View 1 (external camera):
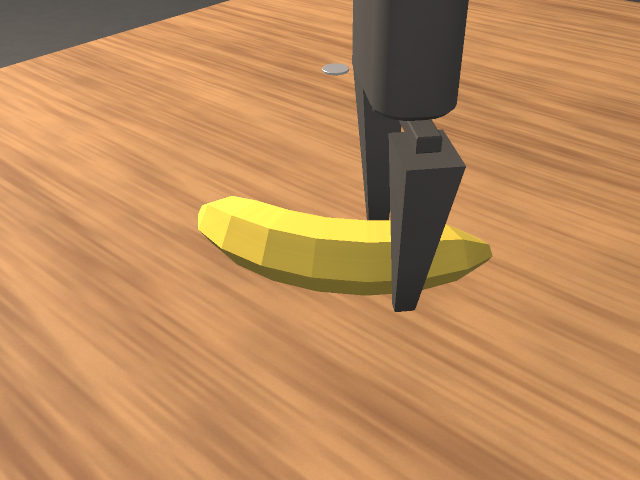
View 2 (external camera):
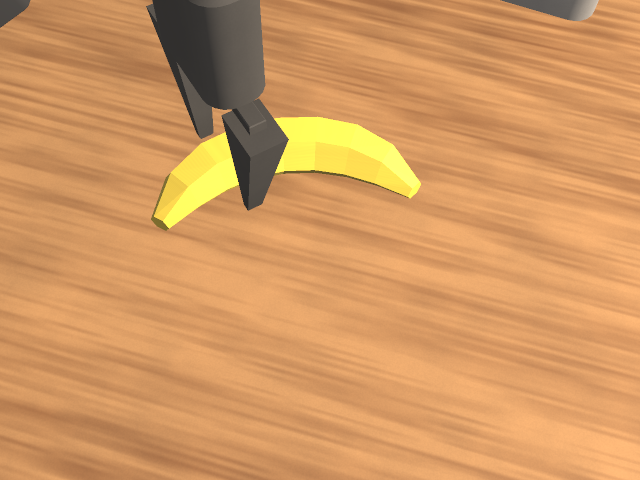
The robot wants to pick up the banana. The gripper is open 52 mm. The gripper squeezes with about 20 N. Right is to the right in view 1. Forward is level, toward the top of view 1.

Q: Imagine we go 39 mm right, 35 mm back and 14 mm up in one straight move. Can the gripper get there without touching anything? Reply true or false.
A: false
